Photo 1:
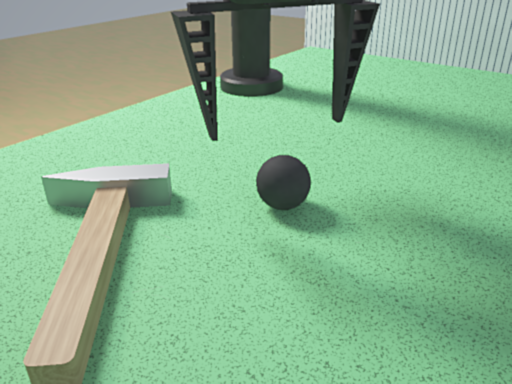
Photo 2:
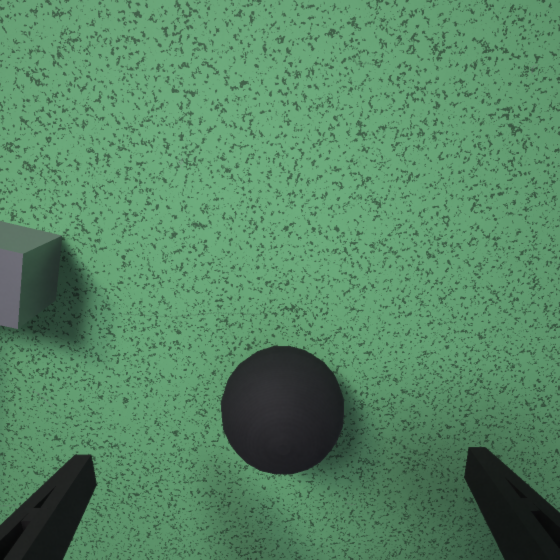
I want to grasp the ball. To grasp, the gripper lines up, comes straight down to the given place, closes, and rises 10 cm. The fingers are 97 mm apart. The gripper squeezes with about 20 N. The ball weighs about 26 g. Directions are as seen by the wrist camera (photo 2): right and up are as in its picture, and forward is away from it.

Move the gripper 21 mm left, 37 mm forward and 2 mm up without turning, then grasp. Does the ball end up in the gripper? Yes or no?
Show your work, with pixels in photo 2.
Open fingertips: [79, 417] and [360, 411]
Their height above the table: 27 mm
Way in: clear.
The fingers overlap it by 17 mm from their tips.
Width at the pads: 41 mm
Once gripped, the pads press on it about 10° from head-on.
Weight: about 26 g
Center of mass: [282, 407], 1 mm horizontally from the middle of where it's gripped
The pads can hold that.
Answer: Yes

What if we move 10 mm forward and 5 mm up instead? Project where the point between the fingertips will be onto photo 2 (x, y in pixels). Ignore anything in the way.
[280, 434]

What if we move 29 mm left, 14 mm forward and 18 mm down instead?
[182, 508]

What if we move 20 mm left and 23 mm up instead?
[205, 377]

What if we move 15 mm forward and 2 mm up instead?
[280, 437]

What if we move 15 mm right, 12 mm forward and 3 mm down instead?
[333, 456]

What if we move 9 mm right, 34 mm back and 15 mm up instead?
[331, 461]
